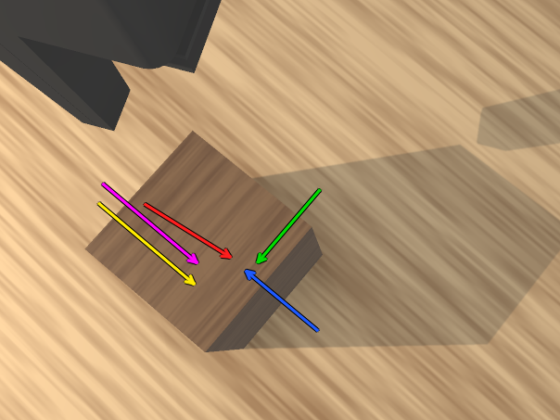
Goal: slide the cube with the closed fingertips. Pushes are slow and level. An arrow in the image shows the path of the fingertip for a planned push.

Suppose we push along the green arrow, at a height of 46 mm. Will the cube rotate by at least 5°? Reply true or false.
true
